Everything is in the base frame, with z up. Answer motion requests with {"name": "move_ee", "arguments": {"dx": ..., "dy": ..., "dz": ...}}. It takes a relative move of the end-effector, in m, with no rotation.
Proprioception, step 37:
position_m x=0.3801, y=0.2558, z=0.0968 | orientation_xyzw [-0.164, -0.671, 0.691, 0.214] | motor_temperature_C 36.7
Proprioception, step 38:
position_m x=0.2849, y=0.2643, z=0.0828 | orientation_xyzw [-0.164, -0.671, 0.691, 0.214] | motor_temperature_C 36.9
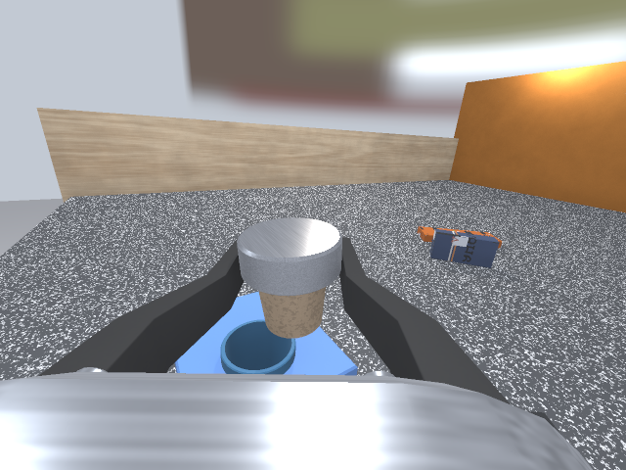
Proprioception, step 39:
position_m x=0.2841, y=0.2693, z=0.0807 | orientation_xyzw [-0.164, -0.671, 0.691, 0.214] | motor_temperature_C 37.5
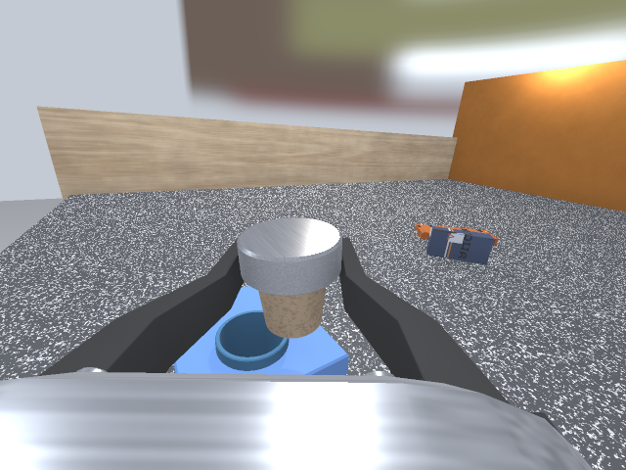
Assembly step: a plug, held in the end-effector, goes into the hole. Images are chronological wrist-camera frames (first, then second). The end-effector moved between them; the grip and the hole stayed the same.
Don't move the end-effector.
{"name": "move_ee", "arguments": {"dx": 0.0000, "dy": 0.0000, "dz": 0.0000}}
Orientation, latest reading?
[-0.164, -0.671, 0.691, 0.214]
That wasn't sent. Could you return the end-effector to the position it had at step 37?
{"name": "move_ee", "arguments": {"dx": 0.0960, "dy": -0.0135, "dz": 0.0161}}
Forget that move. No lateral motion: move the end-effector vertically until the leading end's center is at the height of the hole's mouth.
{"name": "move_ee", "arguments": {"dx": 0.0000, "dy": 0.0000, "dz": -0.0103}}
